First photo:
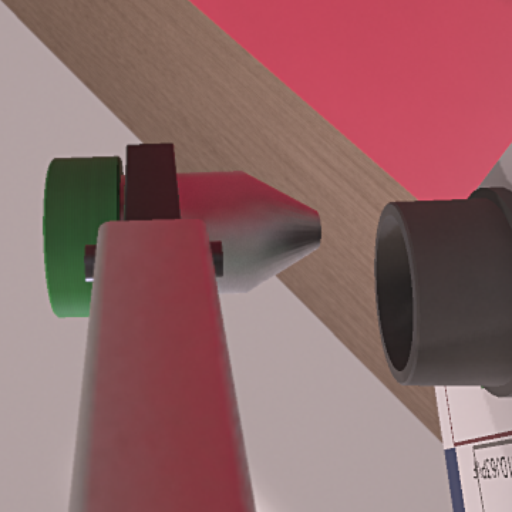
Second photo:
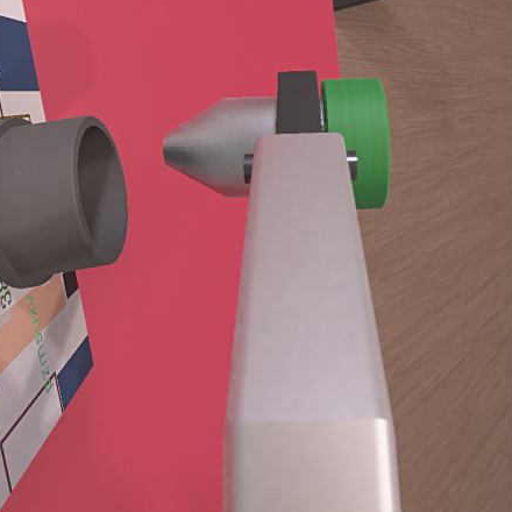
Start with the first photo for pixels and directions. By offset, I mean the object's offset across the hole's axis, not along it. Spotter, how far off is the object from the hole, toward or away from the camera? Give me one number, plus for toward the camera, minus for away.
-9.9 mm

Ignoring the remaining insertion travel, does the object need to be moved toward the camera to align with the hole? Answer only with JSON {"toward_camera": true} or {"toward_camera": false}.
{"toward_camera": true}

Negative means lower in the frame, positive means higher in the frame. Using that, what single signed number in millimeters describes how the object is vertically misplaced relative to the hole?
+12.9 mm

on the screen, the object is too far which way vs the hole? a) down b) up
b

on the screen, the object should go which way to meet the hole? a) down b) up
a

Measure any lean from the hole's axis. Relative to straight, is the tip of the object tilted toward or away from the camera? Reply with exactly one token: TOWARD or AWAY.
AWAY
